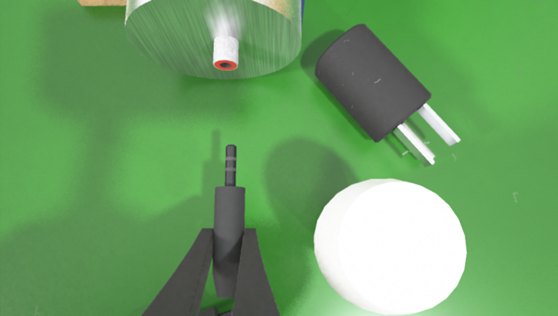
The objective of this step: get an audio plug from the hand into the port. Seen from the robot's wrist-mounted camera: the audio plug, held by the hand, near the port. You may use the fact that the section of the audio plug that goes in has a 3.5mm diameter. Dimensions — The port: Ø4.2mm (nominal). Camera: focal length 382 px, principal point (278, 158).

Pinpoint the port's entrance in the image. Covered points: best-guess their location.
(225, 65)
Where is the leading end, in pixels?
(231, 145)
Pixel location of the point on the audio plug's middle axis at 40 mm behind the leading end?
(228, 272)
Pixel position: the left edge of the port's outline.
(219, 64)
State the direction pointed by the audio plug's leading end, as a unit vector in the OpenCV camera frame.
[0.00, -0.98, 0.20]
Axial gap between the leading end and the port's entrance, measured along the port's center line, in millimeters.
27.6 mm
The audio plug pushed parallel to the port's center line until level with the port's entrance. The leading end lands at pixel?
(233, 66)
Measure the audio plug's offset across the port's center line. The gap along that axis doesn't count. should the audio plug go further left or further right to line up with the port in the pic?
further left
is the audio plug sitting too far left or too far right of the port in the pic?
too far right
